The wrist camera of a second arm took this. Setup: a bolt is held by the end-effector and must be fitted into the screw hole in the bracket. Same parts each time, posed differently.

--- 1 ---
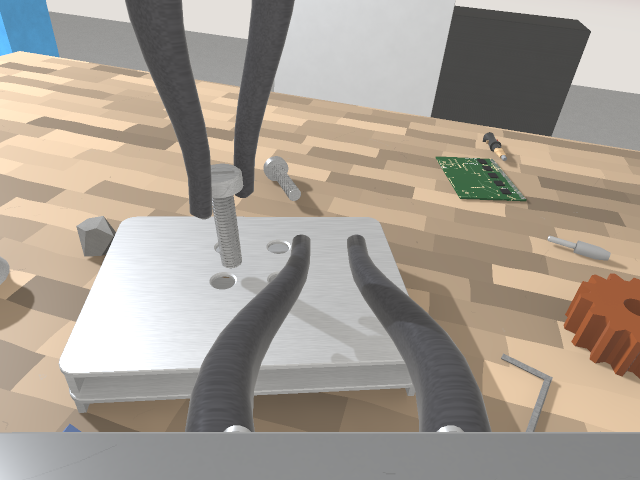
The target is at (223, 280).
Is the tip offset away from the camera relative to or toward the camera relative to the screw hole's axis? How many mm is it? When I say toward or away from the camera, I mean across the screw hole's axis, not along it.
away, 4.8 mm
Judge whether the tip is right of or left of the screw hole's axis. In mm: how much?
right, 4.7 mm
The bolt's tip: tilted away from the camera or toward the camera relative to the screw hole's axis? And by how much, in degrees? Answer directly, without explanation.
0°
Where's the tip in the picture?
(232, 262)

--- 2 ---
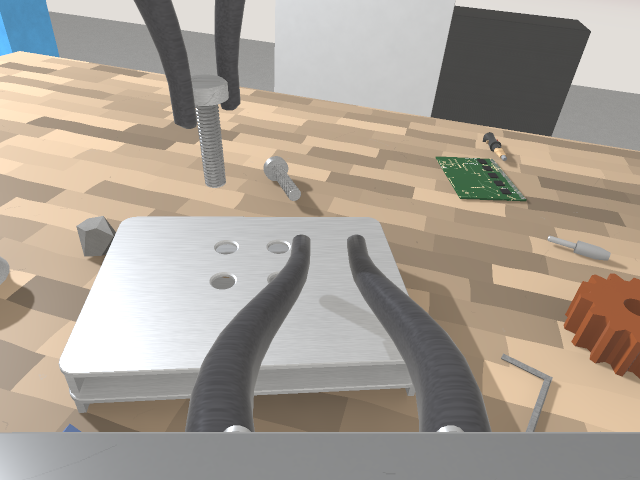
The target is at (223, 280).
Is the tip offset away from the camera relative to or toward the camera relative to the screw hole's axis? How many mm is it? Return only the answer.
away, 25.4 mm
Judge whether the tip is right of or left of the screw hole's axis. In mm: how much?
left, 0.4 mm
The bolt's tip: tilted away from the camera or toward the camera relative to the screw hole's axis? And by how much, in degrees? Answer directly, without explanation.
away, 2°
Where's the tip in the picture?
(215, 182)

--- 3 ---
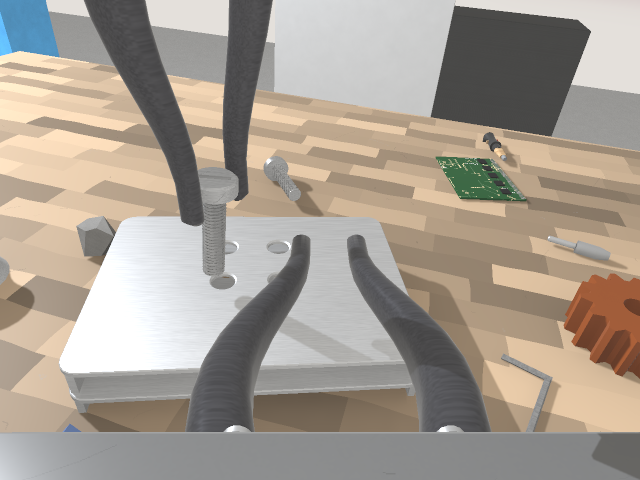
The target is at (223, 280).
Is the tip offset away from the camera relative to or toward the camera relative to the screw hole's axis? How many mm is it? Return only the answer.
toward, 4.2 mm
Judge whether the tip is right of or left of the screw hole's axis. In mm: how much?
left, 3.9 mm
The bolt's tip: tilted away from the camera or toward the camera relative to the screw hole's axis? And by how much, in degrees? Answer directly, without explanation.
away, 2°
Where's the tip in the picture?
(213, 269)

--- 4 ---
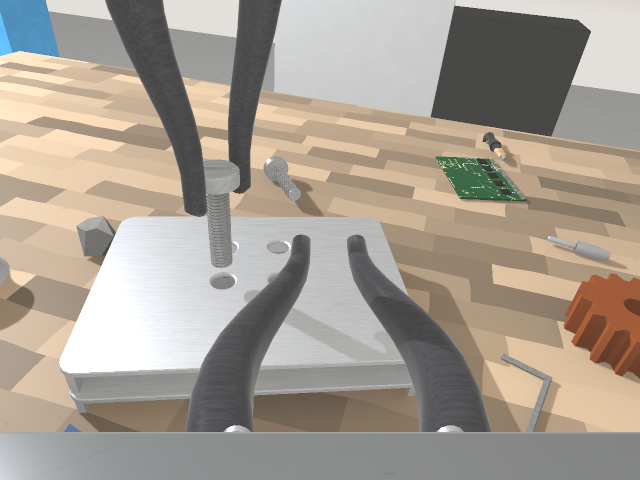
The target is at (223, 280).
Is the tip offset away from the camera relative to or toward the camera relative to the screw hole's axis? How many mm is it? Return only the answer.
0.0 mm
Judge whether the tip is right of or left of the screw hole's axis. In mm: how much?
0.0 mm
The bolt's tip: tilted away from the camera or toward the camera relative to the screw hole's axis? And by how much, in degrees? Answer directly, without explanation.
0°
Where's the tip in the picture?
(222, 262)
